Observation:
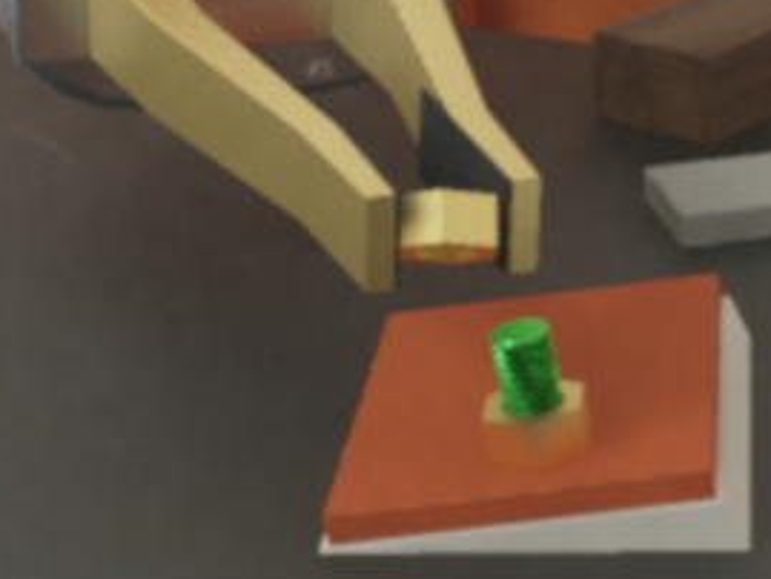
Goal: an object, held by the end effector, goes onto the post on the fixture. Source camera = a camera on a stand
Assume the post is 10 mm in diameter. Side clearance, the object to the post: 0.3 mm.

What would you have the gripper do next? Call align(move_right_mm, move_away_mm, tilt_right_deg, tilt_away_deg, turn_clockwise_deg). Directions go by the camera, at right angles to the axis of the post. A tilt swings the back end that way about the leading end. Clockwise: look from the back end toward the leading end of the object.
align(9.1, 0.4, -11, -31, 0)
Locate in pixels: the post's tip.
x=519, y=330
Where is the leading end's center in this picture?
x=446, y=253
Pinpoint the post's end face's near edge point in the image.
x=522, y=341
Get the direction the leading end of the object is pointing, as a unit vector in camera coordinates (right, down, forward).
[0.02, 0.99, -0.13]
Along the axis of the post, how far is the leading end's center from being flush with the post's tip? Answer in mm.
16 mm
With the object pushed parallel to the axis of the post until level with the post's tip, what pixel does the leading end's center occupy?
x=464, y=342
